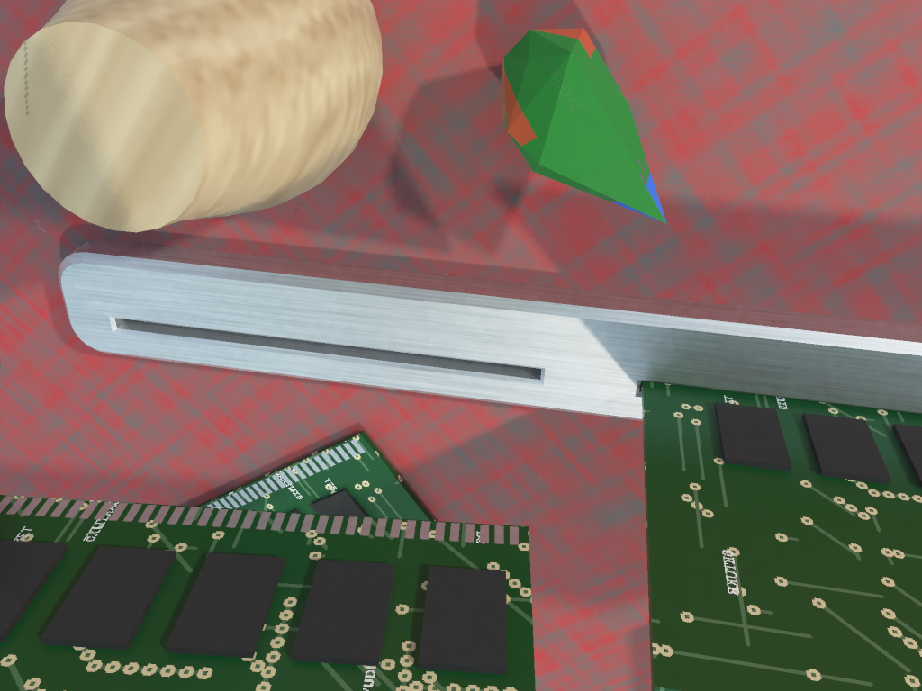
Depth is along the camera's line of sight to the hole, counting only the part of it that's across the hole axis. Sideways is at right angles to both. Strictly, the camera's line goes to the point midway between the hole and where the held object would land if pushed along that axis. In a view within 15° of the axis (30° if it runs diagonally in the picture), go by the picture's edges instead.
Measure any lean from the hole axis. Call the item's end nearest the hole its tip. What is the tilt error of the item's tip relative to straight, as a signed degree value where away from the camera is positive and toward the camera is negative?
+6°

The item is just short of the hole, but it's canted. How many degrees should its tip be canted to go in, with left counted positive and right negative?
-5°

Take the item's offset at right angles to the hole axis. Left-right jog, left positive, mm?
2.5 mm
